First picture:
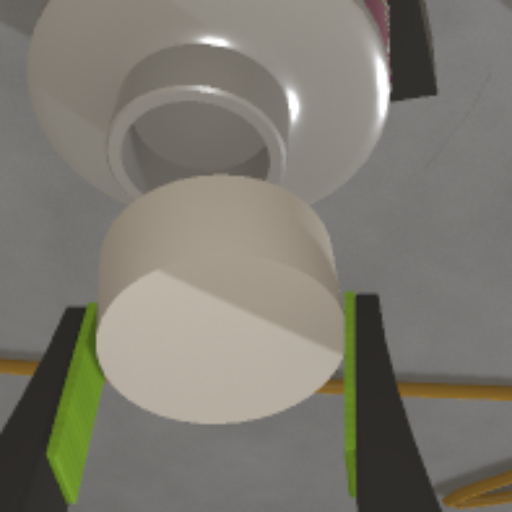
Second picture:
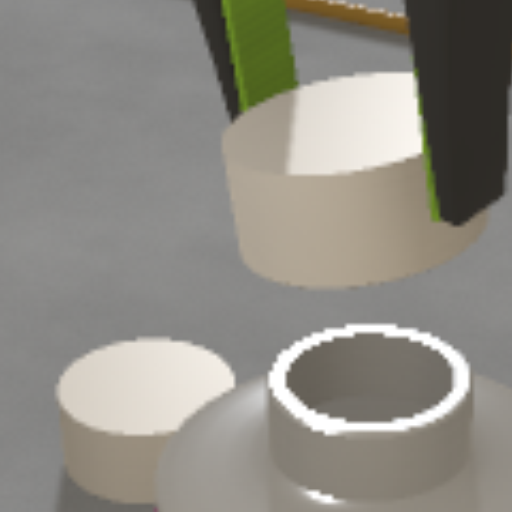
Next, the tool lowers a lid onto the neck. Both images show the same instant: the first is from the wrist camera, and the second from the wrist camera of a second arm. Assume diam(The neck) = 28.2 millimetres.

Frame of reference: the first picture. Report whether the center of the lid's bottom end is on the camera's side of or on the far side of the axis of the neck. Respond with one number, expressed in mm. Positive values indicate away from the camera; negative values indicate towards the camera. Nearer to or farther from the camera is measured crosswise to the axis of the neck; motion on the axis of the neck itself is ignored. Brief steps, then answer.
The first picture: leading end at (216, 264), neck at (194, 160)
The second picture: leading end at (363, 232), neck at (370, 376)
Let g be the gap along the axis, d the offset away from the first picture's camera, and s the offset to the right in the first picture
s ≈ 5.2 mm
In the first picture it looks 14.1 mm out along the axis: 0.68 g + 0.74 d - 0.02 s = 14.1
In the second picture it looks -1.0 mm across the axis (right is positive): 0.87 d - 0.49 s = -1.0
Solving: g = 19.0 mm, d = 1.8 mm
Final answer: 1.8

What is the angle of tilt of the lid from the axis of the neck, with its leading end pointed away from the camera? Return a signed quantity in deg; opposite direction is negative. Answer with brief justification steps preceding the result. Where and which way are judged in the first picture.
If it were straight, the lid would be seen about 48° from end-on
It's seen about 44° from end-on
Its back end leans 48 - 44 = 4° towards the camera, so its leading end points away from the camera
Final answer: 4

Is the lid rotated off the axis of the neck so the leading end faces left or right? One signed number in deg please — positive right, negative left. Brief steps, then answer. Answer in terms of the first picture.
Leading end at (216, 264)
10 mm back along its center line: (219, 316)
If it were straight, that would be at (210, 319)
The difference has a component of 9.3 px right
At about 7.4 px/mm, that's 9.3 / 7.4 = 1.3 mm
Its back end leans asin(1.3 / 10) = 7° that way, so its leading end points left
Final answer: -7

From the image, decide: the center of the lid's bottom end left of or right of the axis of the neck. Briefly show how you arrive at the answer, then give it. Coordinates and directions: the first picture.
Leading end at (216, 264), neck at (194, 160)
Gap along the axis ≈ 19.0 mm
Pushed straight on, it lands at (227, 173)
Its miss has a component of 34.0 px right
Scale that way ≈ 6.48 px/mm
Offset = 34.0 / 6.48 = 5.2 mm
Final answer: right
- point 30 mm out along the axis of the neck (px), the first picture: (171, 311)
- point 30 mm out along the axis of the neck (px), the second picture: (371, 176)
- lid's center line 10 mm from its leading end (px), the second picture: (353, 162)
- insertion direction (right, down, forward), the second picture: [0.05, 0.79, 0.61]
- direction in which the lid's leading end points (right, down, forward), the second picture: [0.18, 0.82, 0.54]
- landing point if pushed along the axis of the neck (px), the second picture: (362, 355)

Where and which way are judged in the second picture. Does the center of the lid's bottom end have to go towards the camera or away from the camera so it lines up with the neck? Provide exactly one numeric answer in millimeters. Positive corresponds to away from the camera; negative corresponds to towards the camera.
-5.5

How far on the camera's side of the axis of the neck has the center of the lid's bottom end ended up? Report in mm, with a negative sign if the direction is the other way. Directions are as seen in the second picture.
-5.5
